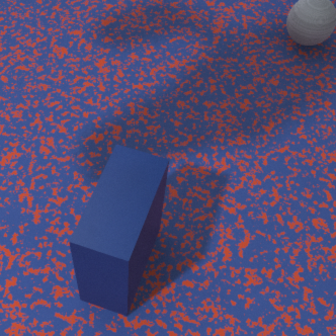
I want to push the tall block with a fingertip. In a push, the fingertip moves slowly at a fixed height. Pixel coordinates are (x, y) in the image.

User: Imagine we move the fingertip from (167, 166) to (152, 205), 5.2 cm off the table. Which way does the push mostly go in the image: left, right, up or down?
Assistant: down

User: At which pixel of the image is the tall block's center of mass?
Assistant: (121, 234)

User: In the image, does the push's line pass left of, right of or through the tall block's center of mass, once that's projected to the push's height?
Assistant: Right of it

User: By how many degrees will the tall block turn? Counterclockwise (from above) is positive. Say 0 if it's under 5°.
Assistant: -15
